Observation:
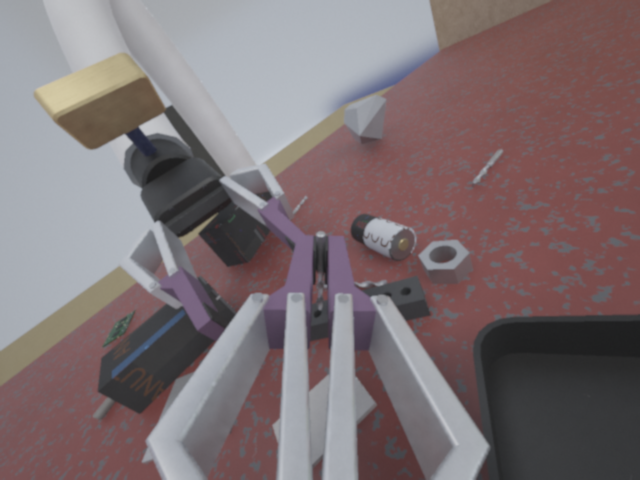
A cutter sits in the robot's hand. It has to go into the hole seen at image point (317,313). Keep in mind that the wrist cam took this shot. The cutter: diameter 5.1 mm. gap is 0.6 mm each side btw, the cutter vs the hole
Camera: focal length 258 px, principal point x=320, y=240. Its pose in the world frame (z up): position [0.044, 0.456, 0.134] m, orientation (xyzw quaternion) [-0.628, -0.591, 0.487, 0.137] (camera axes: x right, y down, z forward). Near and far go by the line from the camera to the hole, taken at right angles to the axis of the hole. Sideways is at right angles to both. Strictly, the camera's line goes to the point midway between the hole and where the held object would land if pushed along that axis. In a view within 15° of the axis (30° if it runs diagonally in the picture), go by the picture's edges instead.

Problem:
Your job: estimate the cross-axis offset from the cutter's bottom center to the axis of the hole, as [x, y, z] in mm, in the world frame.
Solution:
[0.7, -4.1, 0.0]
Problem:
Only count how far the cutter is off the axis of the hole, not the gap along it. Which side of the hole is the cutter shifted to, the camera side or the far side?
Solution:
The camera side, 2 mm.
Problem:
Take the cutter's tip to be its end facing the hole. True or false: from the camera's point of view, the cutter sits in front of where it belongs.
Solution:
True
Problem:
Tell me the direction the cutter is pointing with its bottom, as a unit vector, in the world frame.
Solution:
[0.11, -0.45, -0.89]
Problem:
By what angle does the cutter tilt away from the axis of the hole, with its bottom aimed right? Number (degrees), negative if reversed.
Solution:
-25
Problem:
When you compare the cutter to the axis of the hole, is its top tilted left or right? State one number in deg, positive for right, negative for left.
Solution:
25
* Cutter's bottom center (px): x=319, y=307
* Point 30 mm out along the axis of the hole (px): x=294, y=283
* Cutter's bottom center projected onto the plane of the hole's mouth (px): x=322, y=311
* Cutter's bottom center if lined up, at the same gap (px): x=314, y=309
